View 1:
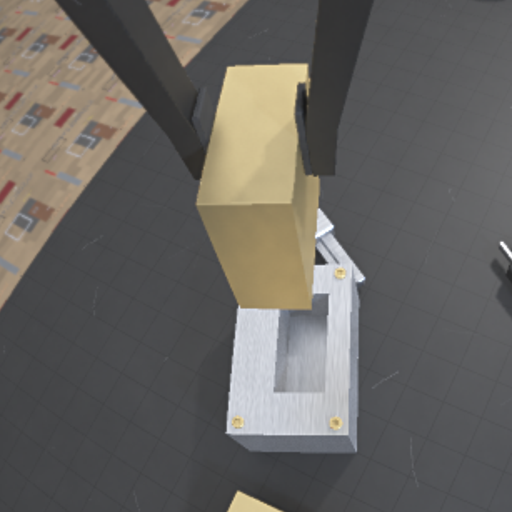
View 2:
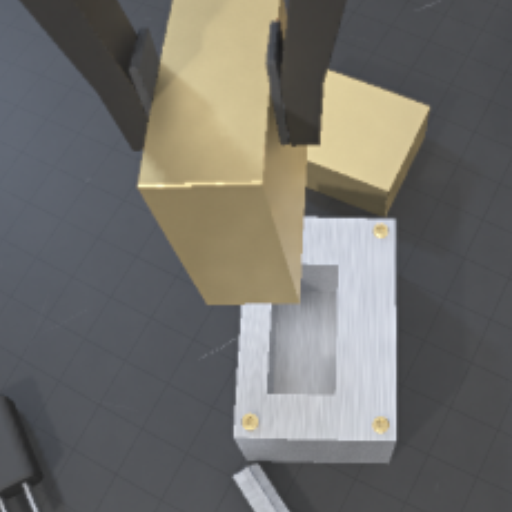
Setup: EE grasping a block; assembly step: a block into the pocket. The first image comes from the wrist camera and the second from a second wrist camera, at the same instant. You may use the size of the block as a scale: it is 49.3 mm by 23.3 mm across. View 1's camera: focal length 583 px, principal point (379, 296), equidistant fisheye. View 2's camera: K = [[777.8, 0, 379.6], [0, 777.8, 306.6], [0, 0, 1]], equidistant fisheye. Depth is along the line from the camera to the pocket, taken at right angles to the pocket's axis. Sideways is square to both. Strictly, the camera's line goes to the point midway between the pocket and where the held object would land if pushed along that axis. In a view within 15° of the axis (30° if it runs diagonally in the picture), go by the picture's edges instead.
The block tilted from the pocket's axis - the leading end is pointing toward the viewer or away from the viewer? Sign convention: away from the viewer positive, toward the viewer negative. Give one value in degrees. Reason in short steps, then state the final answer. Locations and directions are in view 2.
If it were straight, the block would be seen about 29° from end-on
It's seen about 30° from end-on
Its back end leans 30 - 29 = 1° away from the viewer, so its leading end points toward the viewer
Final answer: -1
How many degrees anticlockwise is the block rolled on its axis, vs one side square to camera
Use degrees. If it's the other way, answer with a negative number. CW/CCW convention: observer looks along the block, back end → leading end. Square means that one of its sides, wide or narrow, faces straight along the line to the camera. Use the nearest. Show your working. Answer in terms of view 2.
Across its leading end, its midline runs from (215, 216) to (304, 214)
Square to the camera, that would run from (217, 230) to (302, 201)
So it's rolled about 20° clockwise
Final answer: -20
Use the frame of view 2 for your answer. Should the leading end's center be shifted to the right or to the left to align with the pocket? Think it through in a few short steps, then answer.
Leading end at (259, 215), pocket at (303, 327)
Gap along the axis ≈ 86.4 mm
Pushed straight in, it lands at (280, 332)
Its miss has a component of 23.2 px to the left
Scale that way ≈ 2.77 px/mm
Offset = 23.2 / 2.77 = 8.4 mm
Final answer: Right
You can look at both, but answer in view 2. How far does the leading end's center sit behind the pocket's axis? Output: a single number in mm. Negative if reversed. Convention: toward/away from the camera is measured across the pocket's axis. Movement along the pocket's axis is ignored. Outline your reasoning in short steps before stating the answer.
View 2: leading end at (259, 215), pocket at (303, 327)
View 1: leading end at (281, 243), pocket at (301, 341)
Let g be the gap along the axis, d the offset away from view 2's camera, and s the offset to the right in view 2
s ≈ -8.4 mm
In view 2 it looks 29.8 mm out along the axis: 0.35 g + 0.93 d + 0.04 s = 29.8
In view 1 it looks 33.0 mm out along the axis: 0.4 g - 0.88 d + 0.26 s = 33.0
Solving: g = 87.1 mm, d = -0.4 mm
Final answer: -0.4
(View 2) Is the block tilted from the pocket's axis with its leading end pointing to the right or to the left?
Right
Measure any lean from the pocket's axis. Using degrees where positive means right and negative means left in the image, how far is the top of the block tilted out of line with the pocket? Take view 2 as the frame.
-4°
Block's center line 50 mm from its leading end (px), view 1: (259, 147)
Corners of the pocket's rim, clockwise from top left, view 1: (280, 294), (329, 293), (325, 392), (273, 392)
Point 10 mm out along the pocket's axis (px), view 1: (297, 334)
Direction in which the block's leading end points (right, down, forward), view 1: [-0.02, 0.44, 0.90]
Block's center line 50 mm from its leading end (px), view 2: (221, 100)
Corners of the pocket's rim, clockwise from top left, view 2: (273, 263), (338, 264), (335, 395), (266, 393)
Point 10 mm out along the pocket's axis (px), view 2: (302, 317)
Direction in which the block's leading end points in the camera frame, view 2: [0.02, 0.37, 0.93]
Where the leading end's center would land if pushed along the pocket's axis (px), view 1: (319, 337)
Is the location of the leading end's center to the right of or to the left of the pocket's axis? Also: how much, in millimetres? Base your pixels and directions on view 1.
Right, 8.2 mm
